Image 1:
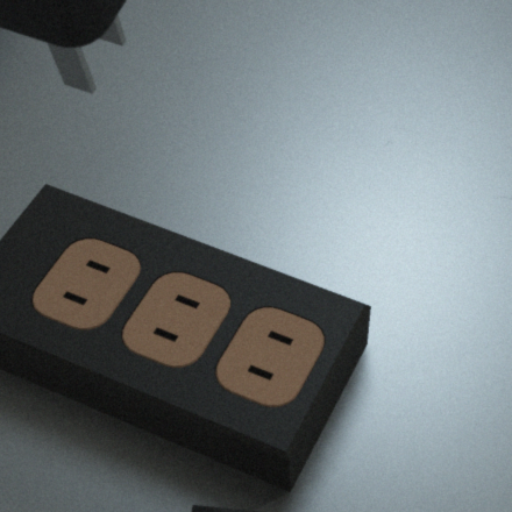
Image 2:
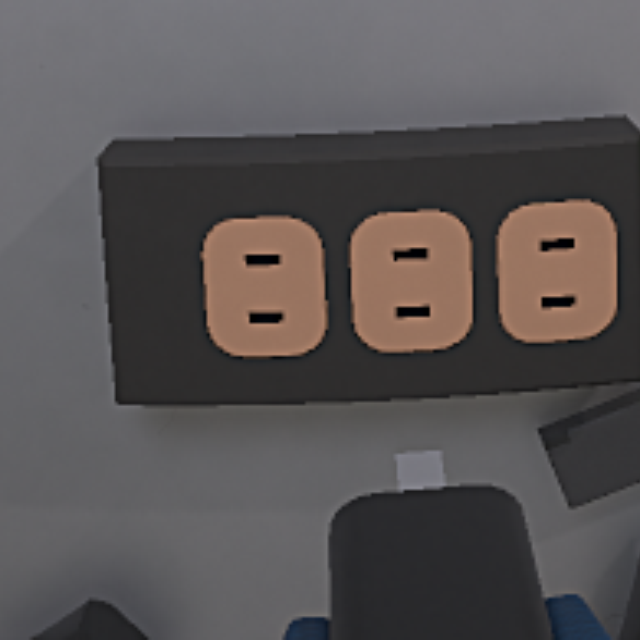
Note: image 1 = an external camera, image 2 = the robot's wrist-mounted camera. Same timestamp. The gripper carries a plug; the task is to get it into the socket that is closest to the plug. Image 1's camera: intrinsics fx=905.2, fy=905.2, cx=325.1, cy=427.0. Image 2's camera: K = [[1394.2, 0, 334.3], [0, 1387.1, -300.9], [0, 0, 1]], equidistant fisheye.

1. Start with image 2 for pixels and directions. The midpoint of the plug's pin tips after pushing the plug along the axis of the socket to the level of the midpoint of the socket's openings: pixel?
(400, 302)

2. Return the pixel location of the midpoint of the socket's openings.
(411, 283)

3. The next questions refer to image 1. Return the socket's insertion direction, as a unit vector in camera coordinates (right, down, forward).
[-0.01, 0.48, 0.88]

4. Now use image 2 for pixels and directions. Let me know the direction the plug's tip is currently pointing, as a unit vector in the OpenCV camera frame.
[-0.01, -0.02, 1.00]

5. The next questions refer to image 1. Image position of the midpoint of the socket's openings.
(176, 317)

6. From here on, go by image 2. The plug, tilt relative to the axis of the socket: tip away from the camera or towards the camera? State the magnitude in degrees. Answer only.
towards, 8°

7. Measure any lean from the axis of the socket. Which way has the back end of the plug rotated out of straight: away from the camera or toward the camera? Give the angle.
Away from the camera, 8°

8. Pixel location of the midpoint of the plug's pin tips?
(420, 490)

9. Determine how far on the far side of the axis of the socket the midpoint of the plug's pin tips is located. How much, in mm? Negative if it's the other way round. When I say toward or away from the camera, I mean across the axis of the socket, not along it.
4.0

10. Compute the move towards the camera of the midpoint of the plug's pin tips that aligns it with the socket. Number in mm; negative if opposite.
4.0

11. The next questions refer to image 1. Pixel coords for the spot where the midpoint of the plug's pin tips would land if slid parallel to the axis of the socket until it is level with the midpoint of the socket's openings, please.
(162, 325)

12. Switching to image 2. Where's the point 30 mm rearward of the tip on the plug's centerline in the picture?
(435, 615)

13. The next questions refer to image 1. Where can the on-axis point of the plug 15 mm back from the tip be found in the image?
(74, 3)

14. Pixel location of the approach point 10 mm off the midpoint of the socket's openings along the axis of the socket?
(172, 296)

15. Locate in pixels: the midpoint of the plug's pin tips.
(96, 63)

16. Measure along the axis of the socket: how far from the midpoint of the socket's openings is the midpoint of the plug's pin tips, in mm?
90.2 mm

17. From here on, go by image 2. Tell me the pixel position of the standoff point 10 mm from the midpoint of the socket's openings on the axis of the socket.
(413, 298)

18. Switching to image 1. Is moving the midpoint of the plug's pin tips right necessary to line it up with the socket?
yes

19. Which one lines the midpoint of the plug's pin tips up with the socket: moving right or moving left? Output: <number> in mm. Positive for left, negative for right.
-4.5

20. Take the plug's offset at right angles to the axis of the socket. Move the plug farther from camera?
Yes

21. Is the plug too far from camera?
No
